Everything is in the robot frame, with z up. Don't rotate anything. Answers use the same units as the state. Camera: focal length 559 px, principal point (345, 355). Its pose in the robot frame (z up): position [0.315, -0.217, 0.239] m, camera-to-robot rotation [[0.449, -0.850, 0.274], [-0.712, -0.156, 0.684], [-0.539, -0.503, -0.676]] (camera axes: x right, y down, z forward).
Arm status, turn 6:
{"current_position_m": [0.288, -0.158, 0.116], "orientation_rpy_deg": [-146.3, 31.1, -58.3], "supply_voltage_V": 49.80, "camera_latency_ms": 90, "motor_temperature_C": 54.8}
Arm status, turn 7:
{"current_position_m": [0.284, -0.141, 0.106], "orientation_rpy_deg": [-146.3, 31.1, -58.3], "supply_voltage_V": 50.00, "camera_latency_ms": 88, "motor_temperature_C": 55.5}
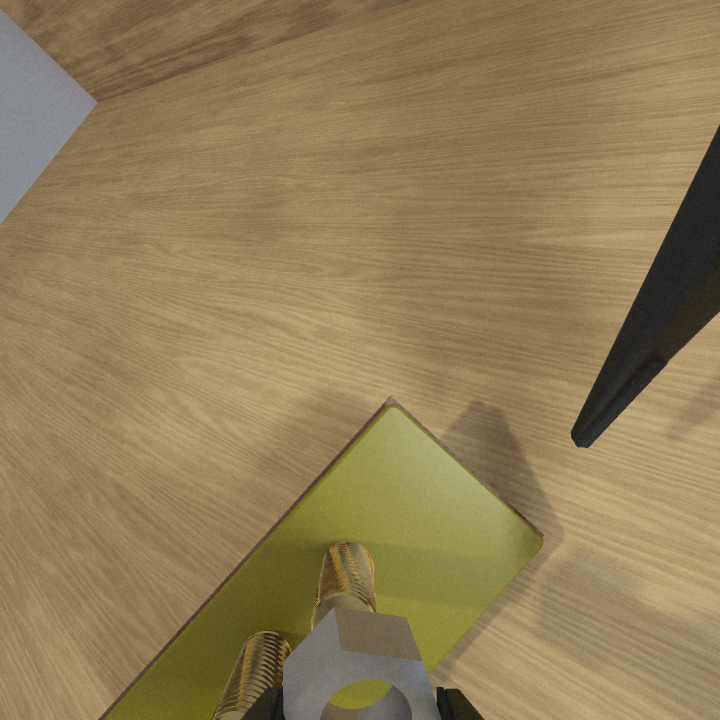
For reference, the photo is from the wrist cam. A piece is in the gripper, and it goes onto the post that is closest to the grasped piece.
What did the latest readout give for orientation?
[-146.3, 31.1, -58.3]

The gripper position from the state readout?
[0.284, -0.141, 0.106]

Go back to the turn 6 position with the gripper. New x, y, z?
[0.288, -0.158, 0.116]

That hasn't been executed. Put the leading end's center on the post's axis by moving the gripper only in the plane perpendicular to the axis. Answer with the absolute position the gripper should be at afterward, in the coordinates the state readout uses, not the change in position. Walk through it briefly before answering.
Now at [0.284, -0.141, 0.106]
Move by [-0.001, 0.003, 0.002]
x: 0.284 - 0.001 = 0.283
y: -0.141 + 0.003 = -0.138
z: 0.106 + 0.002 = 0.108
Final answer: [0.283, -0.138, 0.108]
